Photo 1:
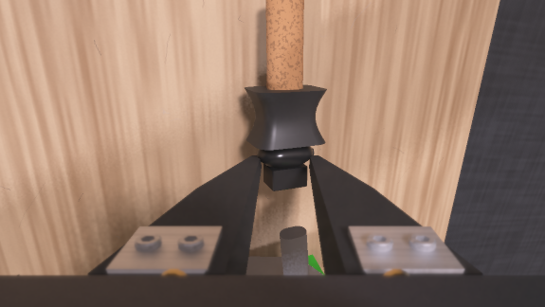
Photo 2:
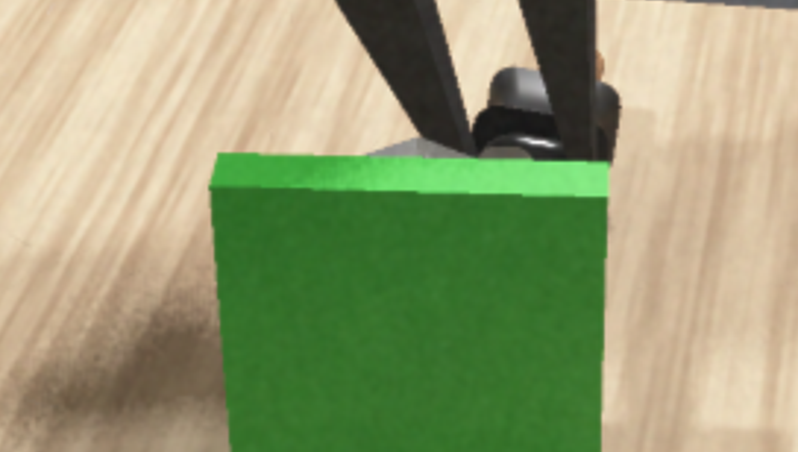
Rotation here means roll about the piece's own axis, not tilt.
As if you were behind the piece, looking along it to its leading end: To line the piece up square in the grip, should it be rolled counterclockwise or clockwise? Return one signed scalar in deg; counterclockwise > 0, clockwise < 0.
-22
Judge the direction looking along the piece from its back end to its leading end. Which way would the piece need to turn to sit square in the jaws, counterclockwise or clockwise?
clockwise
